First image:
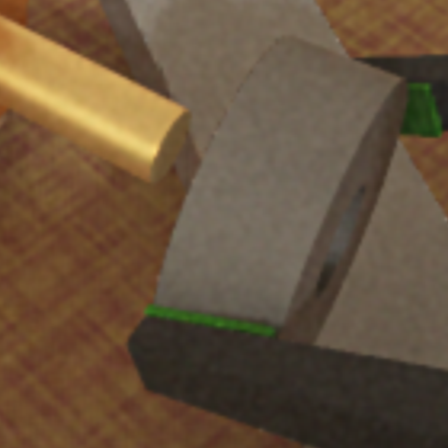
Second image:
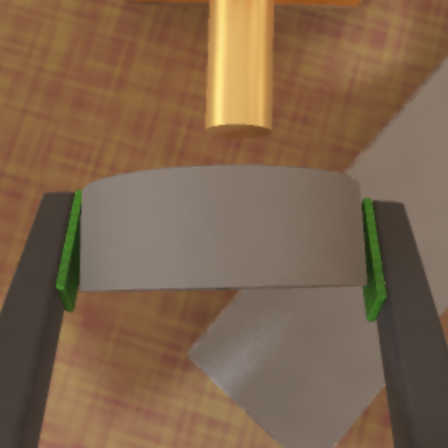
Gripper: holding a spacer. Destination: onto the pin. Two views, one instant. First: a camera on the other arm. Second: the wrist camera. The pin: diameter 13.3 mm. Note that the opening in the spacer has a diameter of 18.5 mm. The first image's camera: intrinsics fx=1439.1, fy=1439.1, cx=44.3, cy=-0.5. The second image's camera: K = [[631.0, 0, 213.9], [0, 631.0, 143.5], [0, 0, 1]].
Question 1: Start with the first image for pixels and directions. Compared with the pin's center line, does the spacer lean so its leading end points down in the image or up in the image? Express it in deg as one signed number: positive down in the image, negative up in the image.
4
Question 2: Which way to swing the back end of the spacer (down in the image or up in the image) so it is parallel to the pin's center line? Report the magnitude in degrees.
Down, 4°
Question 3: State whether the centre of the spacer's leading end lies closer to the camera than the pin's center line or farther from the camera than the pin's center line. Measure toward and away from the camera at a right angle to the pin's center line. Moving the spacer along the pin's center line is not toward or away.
Closer
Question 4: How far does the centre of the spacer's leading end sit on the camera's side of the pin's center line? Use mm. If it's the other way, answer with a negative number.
2
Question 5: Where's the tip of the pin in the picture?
[170, 147]
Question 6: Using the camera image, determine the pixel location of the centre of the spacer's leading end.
[228, 193]
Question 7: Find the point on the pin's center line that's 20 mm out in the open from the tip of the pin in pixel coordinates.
[282, 204]
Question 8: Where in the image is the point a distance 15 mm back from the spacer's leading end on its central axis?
[318, 233]
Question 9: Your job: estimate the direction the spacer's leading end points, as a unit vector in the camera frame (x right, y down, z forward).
[-0.86, -0.35, 0.36]
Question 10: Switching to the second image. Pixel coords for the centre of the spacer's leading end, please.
[220, 191]
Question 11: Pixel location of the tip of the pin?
[238, 131]
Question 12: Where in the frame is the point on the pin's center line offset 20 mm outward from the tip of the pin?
[236, 232]
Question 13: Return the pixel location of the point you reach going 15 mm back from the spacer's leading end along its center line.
[222, 269]
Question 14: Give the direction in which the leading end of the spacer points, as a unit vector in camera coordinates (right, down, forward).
[-0.02, -0.97, 0.23]
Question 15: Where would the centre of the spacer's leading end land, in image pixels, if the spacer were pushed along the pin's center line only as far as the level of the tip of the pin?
[222, 130]
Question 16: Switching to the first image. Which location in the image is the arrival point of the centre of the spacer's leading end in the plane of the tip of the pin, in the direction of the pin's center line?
[160, 158]
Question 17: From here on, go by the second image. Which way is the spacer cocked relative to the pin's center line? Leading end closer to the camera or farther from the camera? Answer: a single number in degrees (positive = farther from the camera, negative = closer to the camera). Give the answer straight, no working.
2
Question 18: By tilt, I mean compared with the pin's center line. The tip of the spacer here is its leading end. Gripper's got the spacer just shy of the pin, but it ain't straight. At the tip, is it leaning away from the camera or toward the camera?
Away
